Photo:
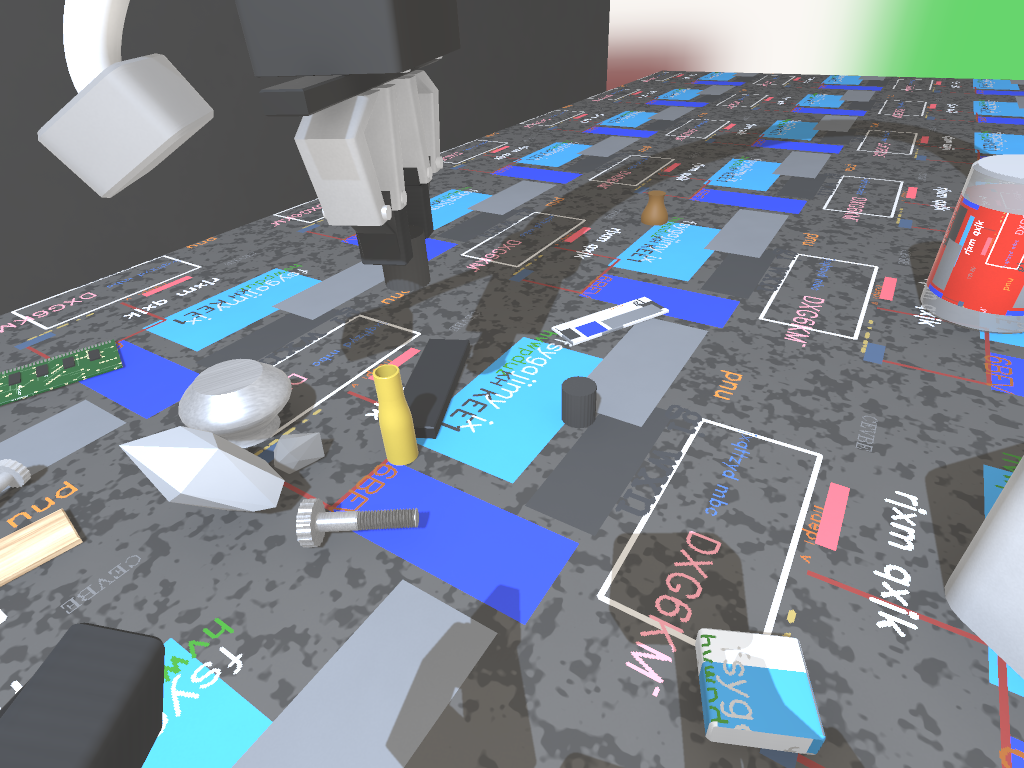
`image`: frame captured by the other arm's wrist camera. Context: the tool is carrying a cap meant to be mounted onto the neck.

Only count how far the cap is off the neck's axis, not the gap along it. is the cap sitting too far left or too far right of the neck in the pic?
too far right
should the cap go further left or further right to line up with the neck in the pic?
further left
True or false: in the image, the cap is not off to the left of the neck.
True
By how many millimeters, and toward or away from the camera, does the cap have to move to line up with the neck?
6.2 mm away from the camera.
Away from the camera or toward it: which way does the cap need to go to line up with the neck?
away
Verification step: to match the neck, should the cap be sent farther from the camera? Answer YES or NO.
YES
